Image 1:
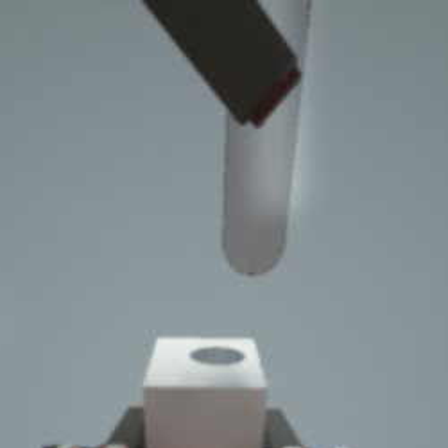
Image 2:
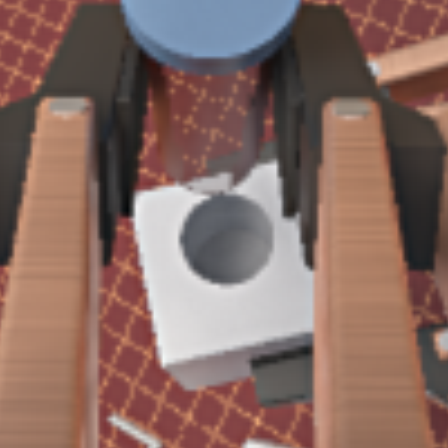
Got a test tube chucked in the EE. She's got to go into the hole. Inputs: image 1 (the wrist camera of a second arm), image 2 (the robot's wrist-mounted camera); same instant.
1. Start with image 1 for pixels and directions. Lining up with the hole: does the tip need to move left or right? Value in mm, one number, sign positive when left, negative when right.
10.6

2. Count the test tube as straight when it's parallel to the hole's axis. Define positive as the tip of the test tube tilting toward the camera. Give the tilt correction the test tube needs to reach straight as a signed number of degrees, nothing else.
4

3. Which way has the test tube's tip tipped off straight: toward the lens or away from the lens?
Away from the lens, by 4°.
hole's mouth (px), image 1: (217, 355)
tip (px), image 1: (251, 274)
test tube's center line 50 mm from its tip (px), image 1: (264, 84)
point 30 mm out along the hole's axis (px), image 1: (220, 269)
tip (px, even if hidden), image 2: (209, 157)
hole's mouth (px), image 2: (226, 238)
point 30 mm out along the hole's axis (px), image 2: (218, 205)
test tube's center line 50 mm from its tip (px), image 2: (210, 63)
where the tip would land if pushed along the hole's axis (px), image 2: (217, 193)
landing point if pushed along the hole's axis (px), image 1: (246, 356)

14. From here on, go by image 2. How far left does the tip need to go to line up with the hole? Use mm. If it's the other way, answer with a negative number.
-1.9

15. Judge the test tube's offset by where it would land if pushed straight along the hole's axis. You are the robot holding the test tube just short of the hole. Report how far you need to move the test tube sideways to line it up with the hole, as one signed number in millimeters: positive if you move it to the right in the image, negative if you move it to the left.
+1.9 mm
